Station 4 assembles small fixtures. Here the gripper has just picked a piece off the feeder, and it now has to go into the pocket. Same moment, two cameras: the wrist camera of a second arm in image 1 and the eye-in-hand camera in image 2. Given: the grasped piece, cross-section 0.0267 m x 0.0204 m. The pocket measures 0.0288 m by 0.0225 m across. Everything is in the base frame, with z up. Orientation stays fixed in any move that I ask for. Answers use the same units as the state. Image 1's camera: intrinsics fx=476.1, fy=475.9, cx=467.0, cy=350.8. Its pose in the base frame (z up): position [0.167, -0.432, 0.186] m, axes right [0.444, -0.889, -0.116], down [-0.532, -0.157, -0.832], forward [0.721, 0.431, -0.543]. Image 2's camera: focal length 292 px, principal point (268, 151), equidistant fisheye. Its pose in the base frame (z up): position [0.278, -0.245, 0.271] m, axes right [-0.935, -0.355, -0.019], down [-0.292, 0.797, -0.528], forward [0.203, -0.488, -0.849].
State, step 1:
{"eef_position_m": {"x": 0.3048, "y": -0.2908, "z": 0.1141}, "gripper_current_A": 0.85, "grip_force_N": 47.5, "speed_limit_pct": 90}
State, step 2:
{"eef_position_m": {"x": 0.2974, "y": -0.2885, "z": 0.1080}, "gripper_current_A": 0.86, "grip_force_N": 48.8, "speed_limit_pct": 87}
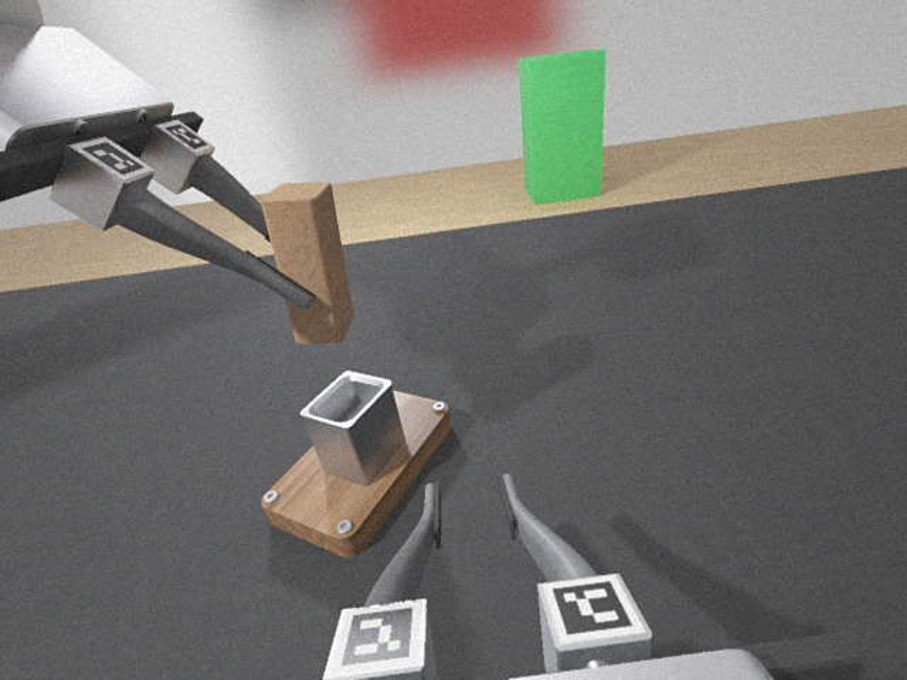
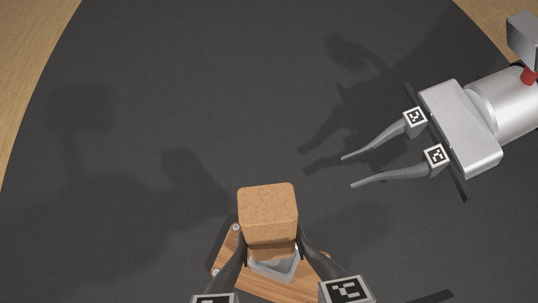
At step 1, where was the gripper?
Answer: {"x": 0.3048, "y": -0.2908, "z": 0.1141}
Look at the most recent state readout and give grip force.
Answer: 48.8 N
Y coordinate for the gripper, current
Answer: -0.2885
